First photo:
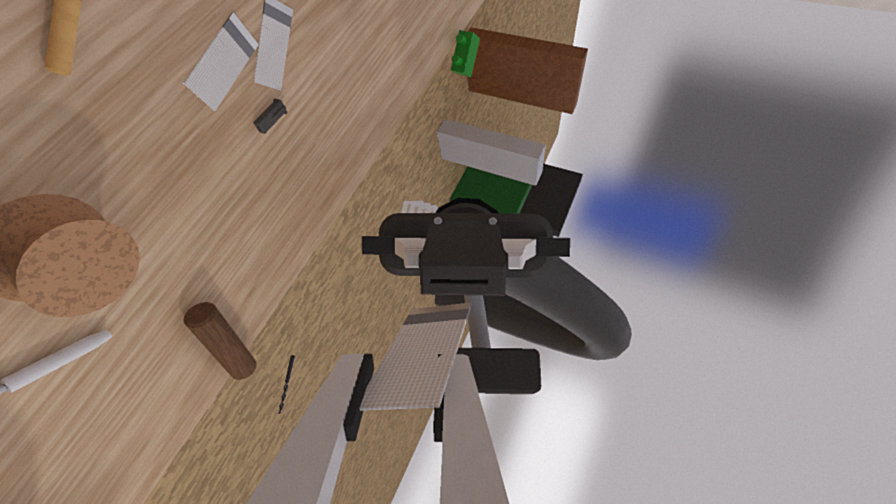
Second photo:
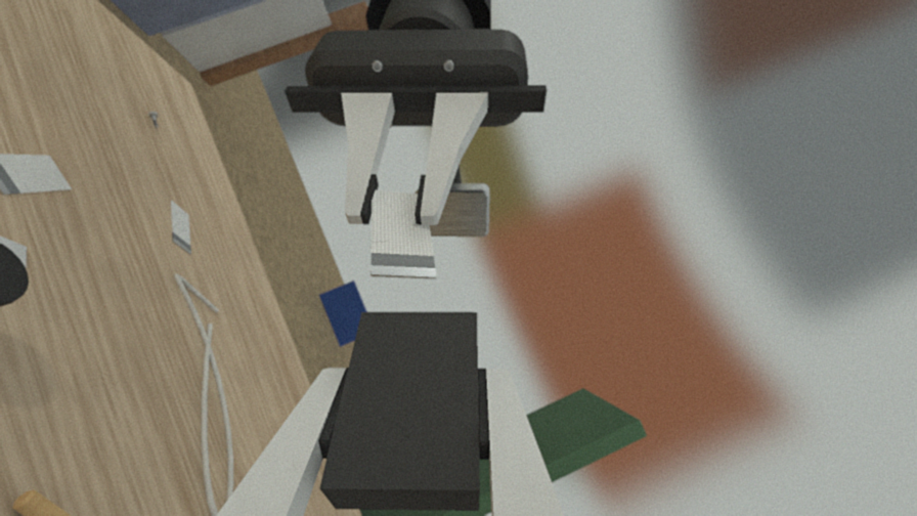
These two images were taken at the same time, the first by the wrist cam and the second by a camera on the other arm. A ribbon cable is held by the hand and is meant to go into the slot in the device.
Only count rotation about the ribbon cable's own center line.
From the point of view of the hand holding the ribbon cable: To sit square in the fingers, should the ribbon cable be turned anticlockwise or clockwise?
Clockwise
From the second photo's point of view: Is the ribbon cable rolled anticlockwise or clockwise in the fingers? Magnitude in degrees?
13° clockwise
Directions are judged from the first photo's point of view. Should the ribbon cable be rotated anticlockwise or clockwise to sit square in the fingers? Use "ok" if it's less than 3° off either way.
Clockwise
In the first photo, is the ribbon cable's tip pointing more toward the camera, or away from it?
Away
